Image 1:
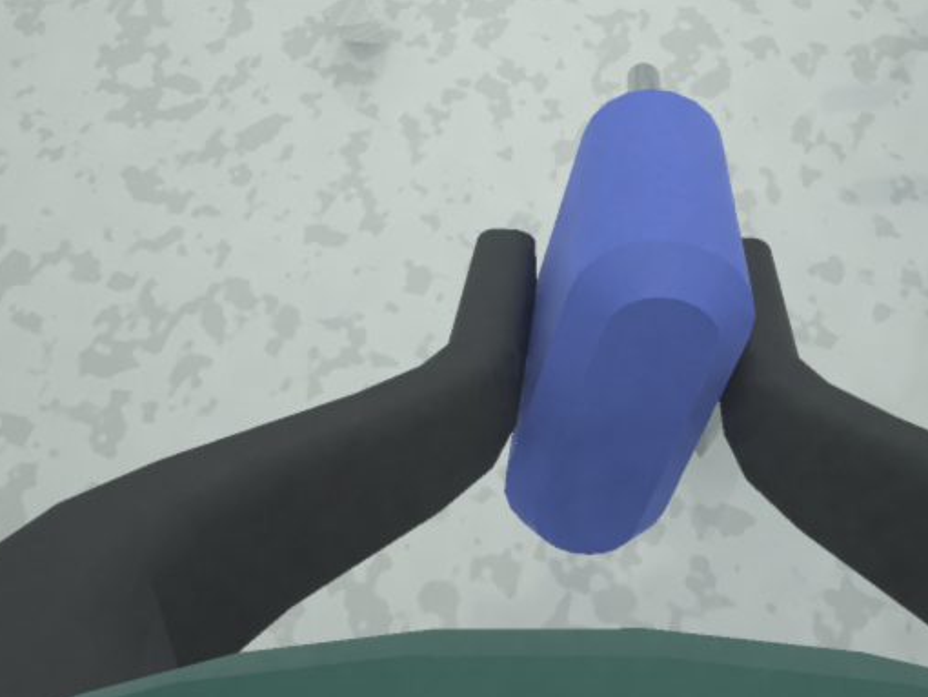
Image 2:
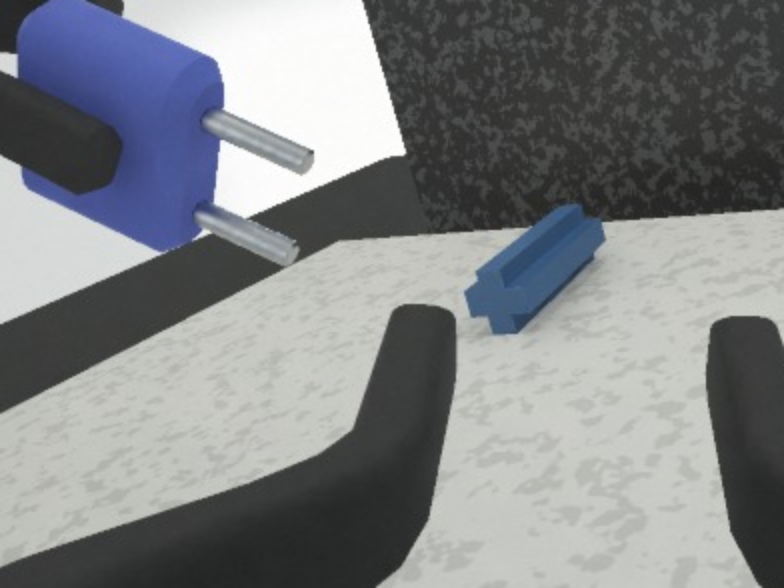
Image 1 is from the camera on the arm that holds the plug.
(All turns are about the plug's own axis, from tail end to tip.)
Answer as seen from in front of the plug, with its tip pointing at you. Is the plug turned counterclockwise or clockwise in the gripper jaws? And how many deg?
Counterclockwise, 15°
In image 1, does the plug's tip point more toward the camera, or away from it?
Away
